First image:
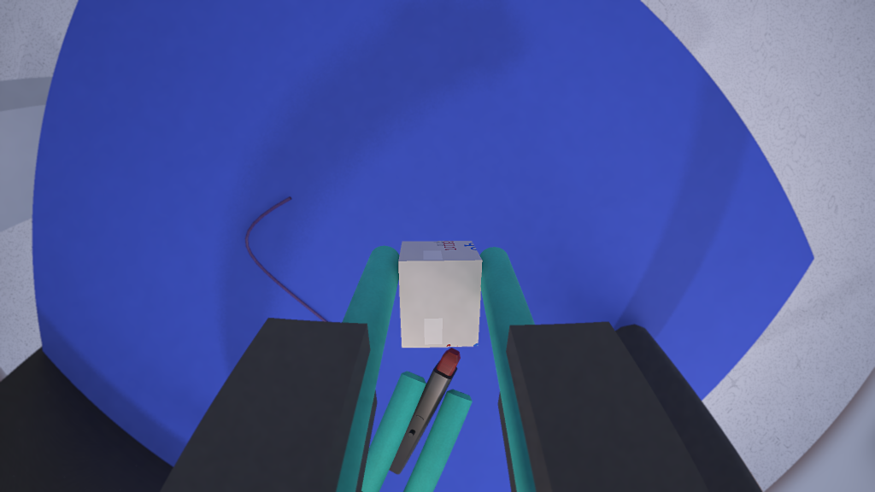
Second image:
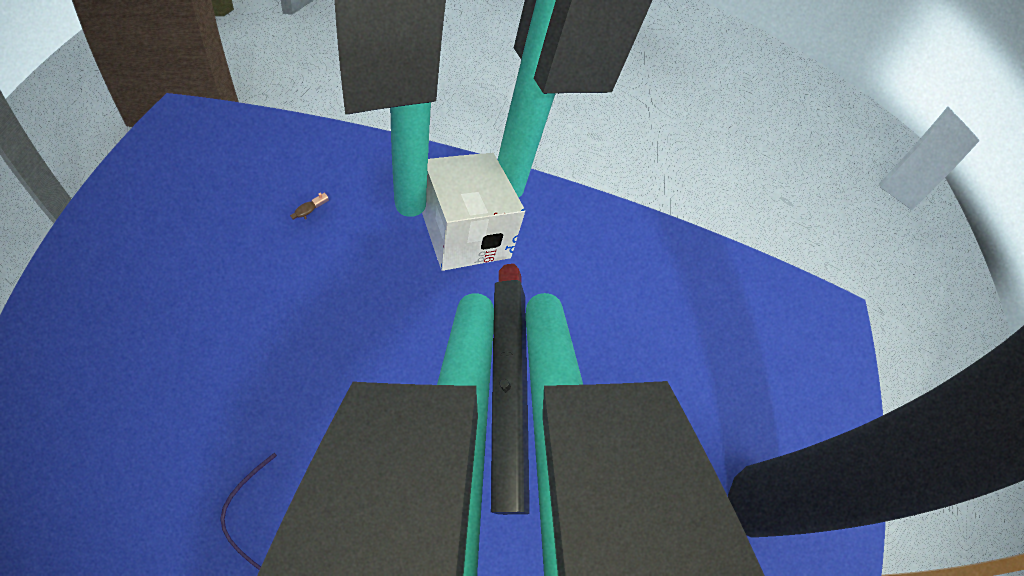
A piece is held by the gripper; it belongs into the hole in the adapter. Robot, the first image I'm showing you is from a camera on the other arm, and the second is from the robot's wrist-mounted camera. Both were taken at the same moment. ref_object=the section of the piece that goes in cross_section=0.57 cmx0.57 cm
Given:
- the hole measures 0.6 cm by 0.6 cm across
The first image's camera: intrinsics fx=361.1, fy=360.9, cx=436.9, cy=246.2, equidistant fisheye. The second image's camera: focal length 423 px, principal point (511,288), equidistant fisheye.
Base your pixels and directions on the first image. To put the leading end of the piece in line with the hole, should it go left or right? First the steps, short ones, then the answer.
Tip at (454,351), hole at (447,329)
Gap along the axis ≈ 9.2 mm
Pushed straight in, it lands at (454,327)
Its miss has a component of 7.0 px right
Scale that way ≈ 3.11 px/mm
Offset = 7.0 / 3.11 = 2.3 mm
Answer: left
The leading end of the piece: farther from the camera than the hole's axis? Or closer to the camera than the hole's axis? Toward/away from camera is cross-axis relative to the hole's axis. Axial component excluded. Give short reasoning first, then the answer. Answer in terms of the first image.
The first image: tip at (454,351), hole at (447,329)
The second image: tip at (510,267), hole at (492,241)
Let g be the gap along the axis, d the offset away from the first image's camera, and s the offset to the right in the first image
s ≈ 2.2 mm
In the first image it looks 7.3 mm out along the axis: 0.88 g - 0.48 d + 0.01 s = 7.3
In the second image it looks 8.7 mm out along the axis: 0.81 g + 0.56 d + 0.19 s = 8.7
Solving: g = 9.1 mm, d = 1.6 mm
Answer: farther
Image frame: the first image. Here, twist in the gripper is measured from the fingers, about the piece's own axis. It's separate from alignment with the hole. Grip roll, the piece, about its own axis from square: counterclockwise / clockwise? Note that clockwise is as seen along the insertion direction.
counterclockwise
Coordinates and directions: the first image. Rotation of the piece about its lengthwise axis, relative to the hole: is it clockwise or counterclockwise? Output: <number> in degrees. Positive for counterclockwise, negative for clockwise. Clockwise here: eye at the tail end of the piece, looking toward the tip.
+22
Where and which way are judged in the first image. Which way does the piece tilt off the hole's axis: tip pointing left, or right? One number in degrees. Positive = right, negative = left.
+21
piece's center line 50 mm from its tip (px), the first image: (407,444)
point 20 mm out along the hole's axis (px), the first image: (447,379)
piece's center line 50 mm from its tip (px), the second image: (510,448)
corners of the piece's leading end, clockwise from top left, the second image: (503,264), (515,263), (517,270), (505,271)
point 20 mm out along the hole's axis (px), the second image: (517,298)
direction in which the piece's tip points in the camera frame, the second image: [0.00, -0.83, 0.56]
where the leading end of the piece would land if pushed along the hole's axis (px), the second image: (498,243)
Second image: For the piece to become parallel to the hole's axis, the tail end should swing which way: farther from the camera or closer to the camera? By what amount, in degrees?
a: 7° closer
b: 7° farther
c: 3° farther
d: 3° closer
b
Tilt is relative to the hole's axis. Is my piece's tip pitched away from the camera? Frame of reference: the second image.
Yes.
